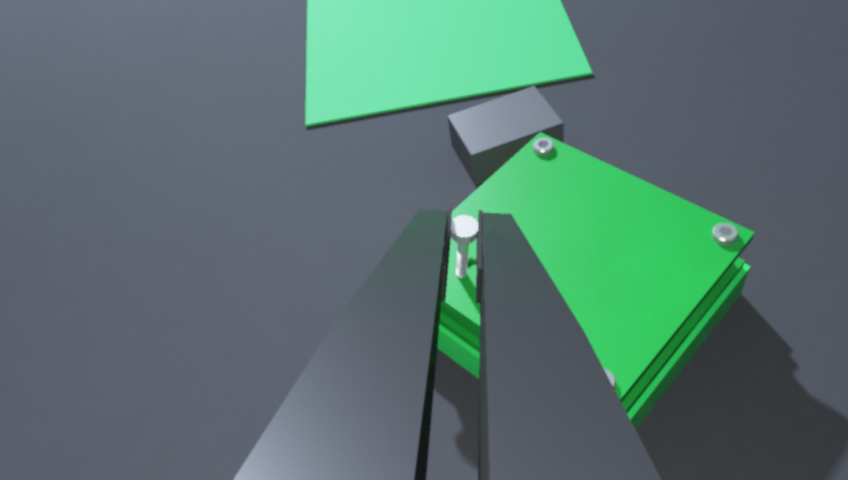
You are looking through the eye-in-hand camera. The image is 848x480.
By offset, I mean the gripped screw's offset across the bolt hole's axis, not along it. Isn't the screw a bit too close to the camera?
Yes

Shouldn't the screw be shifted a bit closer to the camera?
No

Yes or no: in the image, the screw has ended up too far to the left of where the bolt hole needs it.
Yes

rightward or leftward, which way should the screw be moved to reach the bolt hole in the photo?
rightward

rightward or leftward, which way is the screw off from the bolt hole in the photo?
leftward

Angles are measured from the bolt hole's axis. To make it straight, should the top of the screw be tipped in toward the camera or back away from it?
It should be tipped 3 degrees back away from the camera.

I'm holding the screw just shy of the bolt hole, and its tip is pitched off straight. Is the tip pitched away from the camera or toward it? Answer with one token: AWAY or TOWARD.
AWAY

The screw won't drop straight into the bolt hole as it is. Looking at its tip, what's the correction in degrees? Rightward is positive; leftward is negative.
+8°

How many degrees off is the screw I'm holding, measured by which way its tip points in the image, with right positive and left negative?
-8°
